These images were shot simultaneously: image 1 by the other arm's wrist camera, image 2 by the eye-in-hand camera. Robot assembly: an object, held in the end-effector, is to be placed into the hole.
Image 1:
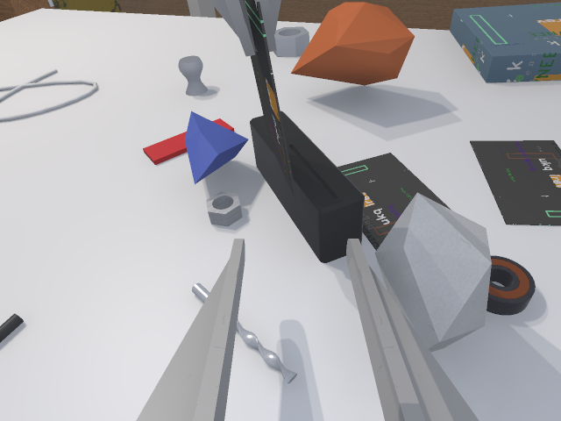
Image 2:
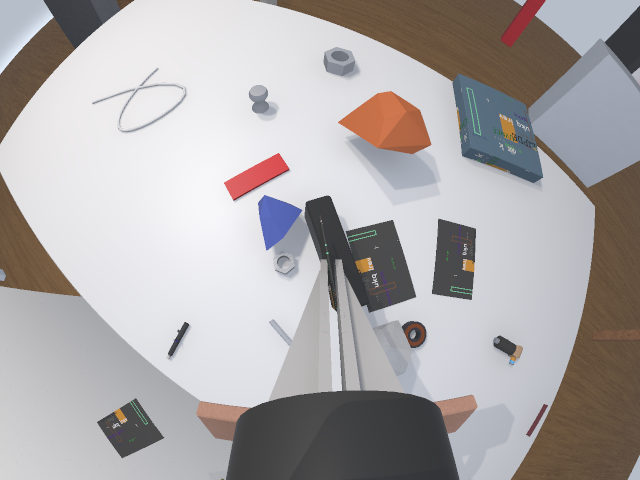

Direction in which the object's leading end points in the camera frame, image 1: [0.17, 0.72, 0.67]
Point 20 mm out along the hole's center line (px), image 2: (347, 270)
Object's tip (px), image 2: (325, 274)
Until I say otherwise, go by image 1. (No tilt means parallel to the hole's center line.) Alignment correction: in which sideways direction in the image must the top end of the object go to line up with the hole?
Right
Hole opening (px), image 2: (343, 273)
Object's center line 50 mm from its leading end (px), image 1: (262, 75)
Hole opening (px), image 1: (311, 168)
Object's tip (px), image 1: (281, 168)
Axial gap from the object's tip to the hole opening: 3.6 mm
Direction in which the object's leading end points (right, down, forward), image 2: [0.00, 0.20, 0.98]
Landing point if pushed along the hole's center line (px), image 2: (325, 275)
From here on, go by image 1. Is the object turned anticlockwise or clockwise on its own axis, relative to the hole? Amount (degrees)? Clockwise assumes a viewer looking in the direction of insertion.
Clockwise, 8°
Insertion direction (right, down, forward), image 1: [0.09, 0.76, 0.65]
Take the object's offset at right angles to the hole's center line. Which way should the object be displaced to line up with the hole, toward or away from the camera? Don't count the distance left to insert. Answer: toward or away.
away
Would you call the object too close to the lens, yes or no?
Yes
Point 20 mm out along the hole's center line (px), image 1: (309, 135)
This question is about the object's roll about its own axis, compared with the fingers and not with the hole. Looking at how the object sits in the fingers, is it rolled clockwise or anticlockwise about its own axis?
Anticlockwise
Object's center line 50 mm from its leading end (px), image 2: (327, 269)
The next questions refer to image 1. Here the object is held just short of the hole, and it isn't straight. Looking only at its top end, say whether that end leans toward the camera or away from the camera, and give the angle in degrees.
Toward the camera, 2°
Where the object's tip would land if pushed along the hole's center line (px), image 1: (282, 174)
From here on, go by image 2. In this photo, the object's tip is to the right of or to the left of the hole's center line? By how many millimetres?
Left, 15.3 mm
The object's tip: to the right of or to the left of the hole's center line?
Left
